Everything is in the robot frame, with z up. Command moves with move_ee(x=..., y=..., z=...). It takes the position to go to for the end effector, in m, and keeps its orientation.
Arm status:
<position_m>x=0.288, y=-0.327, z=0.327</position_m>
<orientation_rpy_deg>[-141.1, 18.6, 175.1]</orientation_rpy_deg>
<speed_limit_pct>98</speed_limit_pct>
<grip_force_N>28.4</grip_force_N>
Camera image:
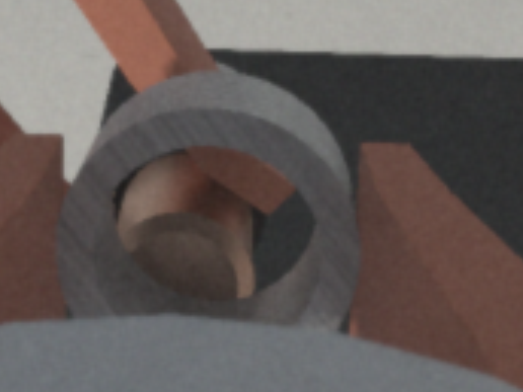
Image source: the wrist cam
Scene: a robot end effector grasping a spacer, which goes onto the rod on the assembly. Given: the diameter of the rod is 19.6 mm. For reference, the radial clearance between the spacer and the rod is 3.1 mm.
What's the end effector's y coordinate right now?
-0.327 m
